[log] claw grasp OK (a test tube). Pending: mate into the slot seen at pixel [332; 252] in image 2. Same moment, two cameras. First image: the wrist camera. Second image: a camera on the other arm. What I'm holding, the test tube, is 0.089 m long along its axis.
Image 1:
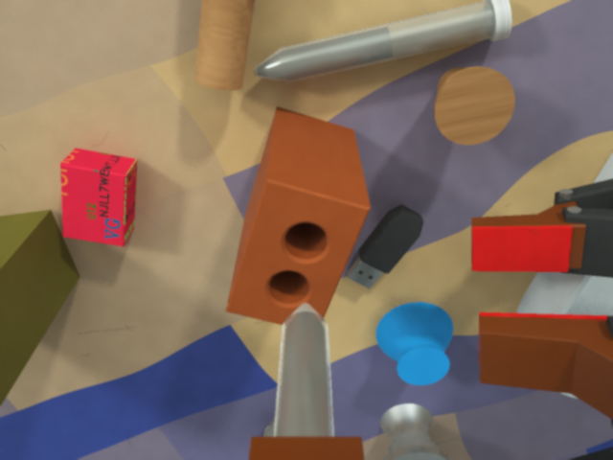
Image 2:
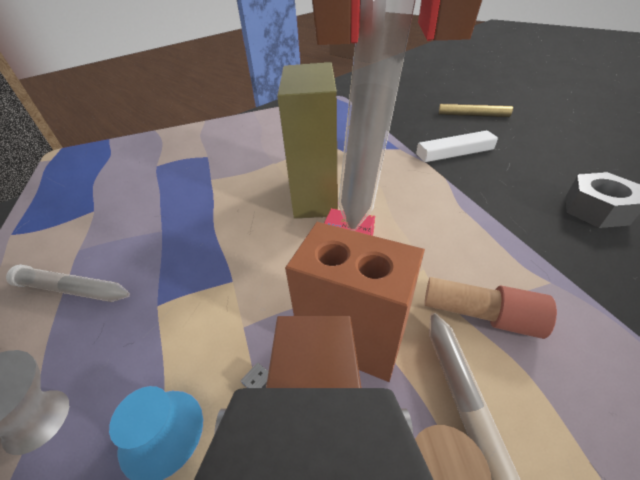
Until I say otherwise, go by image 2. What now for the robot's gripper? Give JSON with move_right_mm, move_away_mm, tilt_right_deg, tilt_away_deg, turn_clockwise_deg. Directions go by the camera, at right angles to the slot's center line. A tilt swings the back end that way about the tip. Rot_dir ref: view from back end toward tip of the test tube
{"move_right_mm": -7.7, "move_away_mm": 5.9, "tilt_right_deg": -5, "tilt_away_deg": 0, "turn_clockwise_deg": 0}
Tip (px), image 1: (305, 307)
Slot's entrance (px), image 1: (288, 289)
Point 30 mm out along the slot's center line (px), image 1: (285, 356)
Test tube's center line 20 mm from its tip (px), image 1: (304, 352)
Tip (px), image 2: (352, 228)
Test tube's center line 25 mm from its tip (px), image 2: (361, 169)
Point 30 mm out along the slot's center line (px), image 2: (330, 195)
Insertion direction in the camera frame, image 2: [0.06, 0.73, 0.69]
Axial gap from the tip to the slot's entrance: 19 mm
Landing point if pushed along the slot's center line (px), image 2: (351, 263)
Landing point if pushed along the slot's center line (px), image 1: (305, 268)
